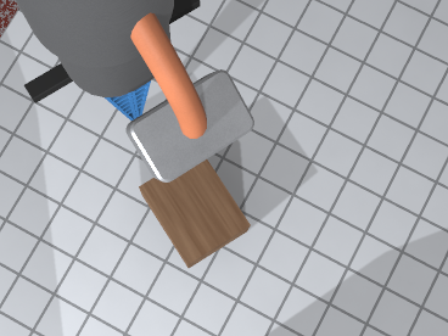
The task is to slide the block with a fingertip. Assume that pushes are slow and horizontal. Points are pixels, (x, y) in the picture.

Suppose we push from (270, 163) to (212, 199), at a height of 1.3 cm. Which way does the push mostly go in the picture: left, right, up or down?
left

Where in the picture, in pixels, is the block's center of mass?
(194, 209)

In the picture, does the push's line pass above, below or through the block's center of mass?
Through it

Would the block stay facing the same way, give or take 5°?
Yes
